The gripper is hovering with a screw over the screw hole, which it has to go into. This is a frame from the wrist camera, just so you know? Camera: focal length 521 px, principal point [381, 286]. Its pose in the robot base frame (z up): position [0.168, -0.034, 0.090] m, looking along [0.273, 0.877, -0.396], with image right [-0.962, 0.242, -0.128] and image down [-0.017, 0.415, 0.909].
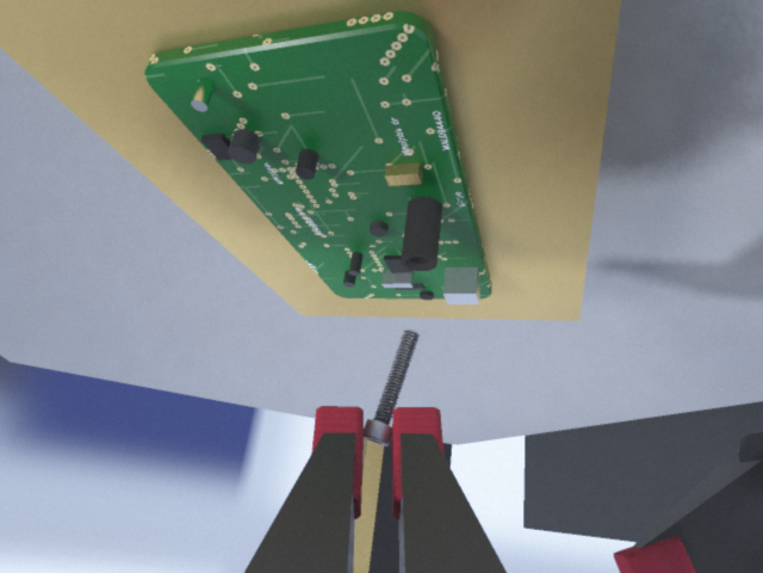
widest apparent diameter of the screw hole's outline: 19 px
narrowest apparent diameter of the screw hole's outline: 8 px
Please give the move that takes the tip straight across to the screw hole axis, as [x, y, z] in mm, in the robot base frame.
[0.2, 0.2, 0.0]
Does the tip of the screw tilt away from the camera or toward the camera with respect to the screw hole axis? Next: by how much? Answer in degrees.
away, 1°
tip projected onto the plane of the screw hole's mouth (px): [419, 262]
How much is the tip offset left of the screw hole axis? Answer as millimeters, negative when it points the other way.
-0.2
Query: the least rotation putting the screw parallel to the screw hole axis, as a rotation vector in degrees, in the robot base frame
[-3, -11, 0]
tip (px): [411, 332]
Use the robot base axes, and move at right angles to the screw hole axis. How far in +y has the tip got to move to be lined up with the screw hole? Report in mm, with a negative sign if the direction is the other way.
0.2
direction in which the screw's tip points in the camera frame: [0.33, -0.86, 0.38]
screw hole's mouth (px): [418, 263]
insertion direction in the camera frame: [0.13, -0.91, 0.40]
